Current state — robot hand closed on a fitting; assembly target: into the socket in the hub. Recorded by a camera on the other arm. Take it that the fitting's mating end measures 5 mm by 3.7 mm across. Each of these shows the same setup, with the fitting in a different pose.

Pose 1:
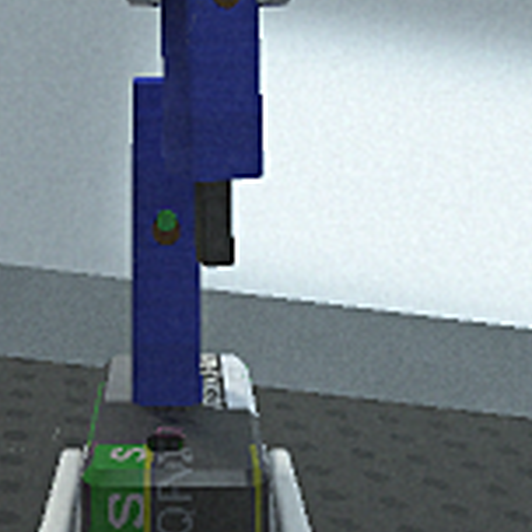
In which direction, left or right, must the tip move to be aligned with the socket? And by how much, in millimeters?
5.7 mm left
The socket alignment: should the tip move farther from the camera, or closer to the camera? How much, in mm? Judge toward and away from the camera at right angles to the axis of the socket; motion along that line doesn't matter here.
0.3 mm farther
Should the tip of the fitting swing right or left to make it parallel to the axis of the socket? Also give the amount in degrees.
1° left
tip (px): x=214, y=262
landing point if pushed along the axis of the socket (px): x=215, y=443

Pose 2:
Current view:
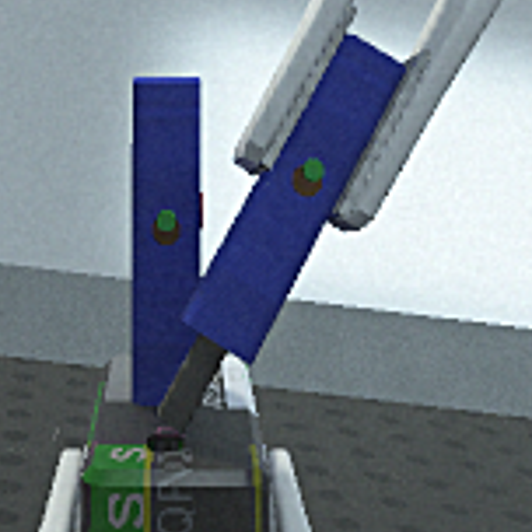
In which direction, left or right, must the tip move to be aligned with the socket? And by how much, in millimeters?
0.5 mm left
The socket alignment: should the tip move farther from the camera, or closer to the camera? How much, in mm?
2.0 mm closer
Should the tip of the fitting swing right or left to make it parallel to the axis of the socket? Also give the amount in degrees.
31° right
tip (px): x=169, y=423
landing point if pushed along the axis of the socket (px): x=169, y=436

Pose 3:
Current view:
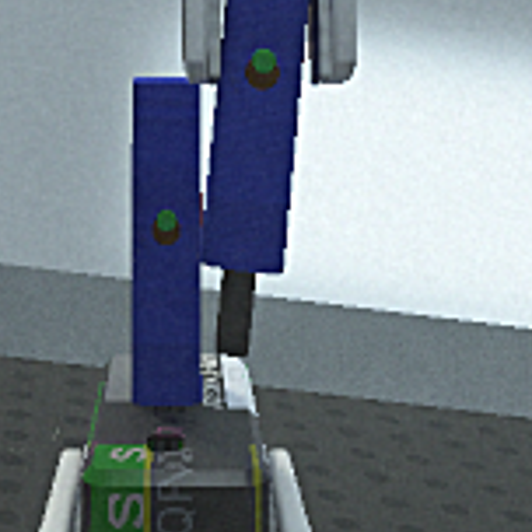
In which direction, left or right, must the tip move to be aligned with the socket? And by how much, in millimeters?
7.5 mm left
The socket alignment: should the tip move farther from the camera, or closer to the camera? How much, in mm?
4.7 mm farther
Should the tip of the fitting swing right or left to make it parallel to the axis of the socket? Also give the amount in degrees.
6° right
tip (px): x=231, y=349
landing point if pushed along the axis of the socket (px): x=232, y=458

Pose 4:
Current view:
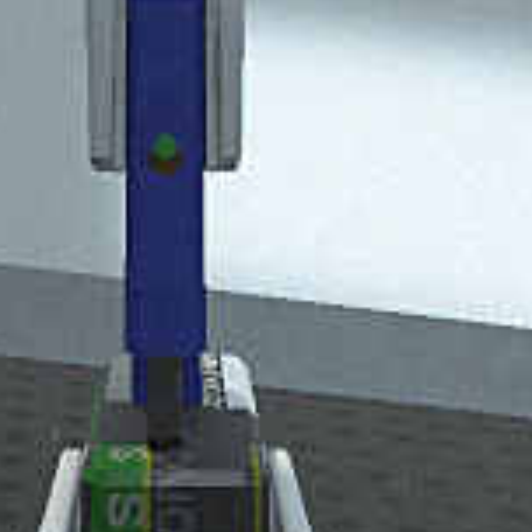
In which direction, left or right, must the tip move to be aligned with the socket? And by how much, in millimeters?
0.0 mm
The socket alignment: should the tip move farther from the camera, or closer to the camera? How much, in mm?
0.0 mm
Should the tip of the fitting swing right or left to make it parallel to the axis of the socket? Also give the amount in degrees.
0°
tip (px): x=165, y=431
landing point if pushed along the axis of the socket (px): x=165, y=442

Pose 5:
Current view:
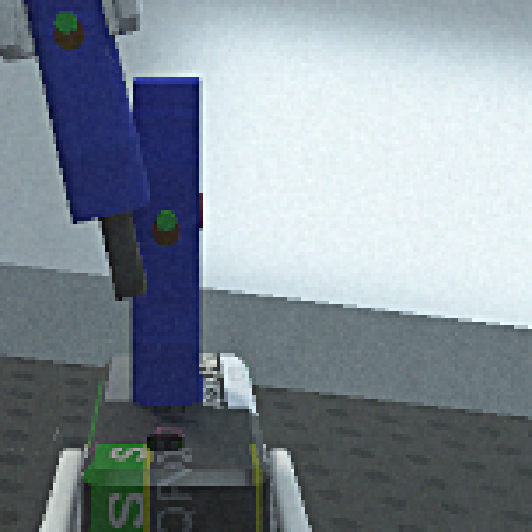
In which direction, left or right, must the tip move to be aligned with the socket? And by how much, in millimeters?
3.9 mm right
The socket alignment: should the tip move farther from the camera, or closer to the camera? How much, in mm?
2.2 mm closer
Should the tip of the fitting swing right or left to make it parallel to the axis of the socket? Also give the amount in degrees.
14° left
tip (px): x=132, y=293
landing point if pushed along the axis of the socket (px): x=131, y=435

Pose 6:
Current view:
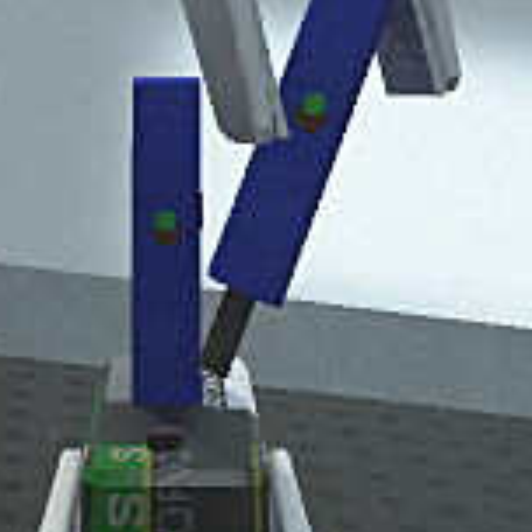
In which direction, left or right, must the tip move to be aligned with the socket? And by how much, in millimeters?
5.5 mm left
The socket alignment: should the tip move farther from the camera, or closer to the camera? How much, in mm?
1.1 mm closer
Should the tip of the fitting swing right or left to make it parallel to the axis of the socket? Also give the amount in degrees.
22° right
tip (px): x=213, y=367
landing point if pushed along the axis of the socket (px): x=213, y=439

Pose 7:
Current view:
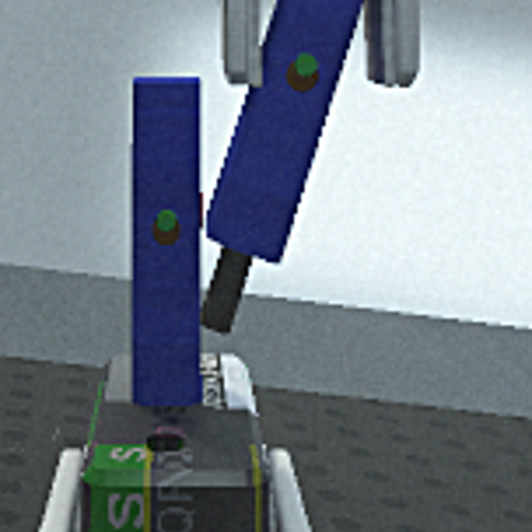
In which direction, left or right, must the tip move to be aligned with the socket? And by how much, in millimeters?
5.7 mm left
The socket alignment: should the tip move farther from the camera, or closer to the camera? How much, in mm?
2.7 mm closer
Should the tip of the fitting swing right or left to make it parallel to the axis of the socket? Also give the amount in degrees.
19° right
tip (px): x=213, y=325
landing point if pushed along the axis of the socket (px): x=214, y=434

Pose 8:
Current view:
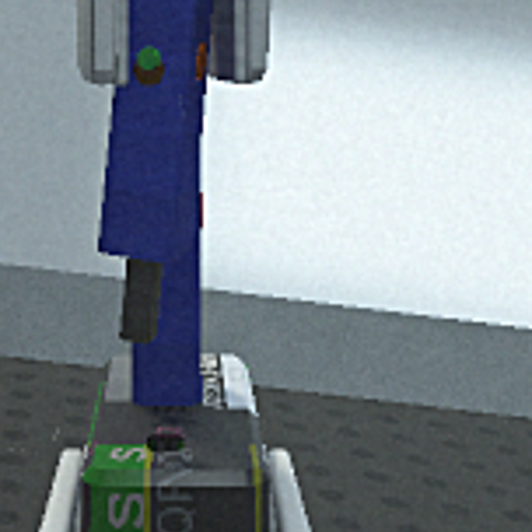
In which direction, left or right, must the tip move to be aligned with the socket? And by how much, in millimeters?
3.2 mm right
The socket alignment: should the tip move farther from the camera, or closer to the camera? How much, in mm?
2.2 mm closer
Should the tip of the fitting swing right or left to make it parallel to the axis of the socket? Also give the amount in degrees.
5° right
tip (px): x=138, y=337
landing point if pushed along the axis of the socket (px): x=137, y=435
